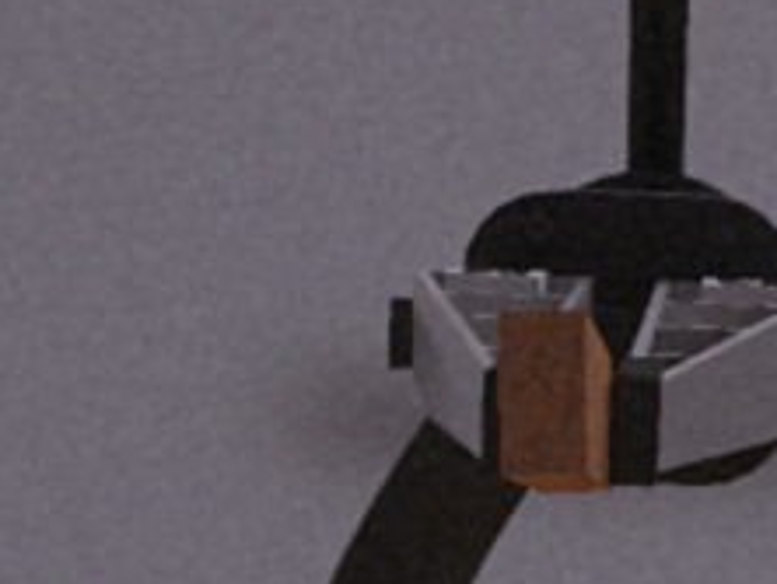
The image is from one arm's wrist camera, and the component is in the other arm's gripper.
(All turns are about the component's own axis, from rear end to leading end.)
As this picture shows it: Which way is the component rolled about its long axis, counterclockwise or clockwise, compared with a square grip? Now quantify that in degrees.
counterclockwise, 4 degrees
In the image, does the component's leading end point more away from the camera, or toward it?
toward
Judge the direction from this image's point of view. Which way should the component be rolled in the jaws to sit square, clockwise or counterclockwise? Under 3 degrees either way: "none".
clockwise
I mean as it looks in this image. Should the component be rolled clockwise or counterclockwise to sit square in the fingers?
clockwise
